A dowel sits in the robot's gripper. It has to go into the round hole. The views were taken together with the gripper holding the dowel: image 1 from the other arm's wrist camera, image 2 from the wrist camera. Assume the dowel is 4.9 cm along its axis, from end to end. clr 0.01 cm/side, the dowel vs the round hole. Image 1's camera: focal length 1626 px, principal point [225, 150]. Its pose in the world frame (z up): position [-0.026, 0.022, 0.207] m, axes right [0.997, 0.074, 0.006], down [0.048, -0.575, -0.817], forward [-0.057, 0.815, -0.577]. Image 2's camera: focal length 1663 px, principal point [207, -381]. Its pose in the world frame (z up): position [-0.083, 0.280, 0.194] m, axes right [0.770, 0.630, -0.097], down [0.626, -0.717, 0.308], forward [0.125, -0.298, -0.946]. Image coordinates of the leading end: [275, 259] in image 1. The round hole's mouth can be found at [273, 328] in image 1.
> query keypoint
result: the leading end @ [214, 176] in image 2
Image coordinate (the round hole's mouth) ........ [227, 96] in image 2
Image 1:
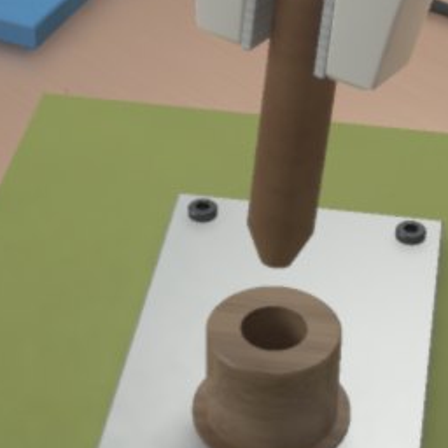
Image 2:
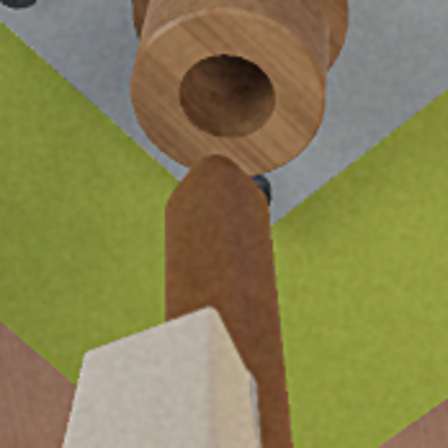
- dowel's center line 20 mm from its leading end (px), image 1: [293, 134]
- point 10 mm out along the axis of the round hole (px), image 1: [275, 274]
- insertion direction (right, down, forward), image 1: [-0.01, 0.82, 0.58]
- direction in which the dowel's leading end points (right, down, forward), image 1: [-0.10, 0.86, 0.50]
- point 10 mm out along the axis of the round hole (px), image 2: [218, 158]
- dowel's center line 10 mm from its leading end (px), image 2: [218, 246]
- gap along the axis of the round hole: 12.7 mm
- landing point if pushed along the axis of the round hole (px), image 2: [226, 96]
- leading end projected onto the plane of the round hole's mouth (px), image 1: [273, 328]

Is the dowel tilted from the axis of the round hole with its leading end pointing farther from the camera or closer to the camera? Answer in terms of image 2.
farther

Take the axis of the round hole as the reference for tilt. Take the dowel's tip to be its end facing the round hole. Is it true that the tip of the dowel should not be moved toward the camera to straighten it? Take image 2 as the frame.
No

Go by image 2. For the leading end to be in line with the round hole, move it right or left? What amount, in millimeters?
0.0 mm

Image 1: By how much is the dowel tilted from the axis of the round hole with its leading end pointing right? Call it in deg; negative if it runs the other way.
-5

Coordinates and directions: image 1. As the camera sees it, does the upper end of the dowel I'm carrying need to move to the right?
No
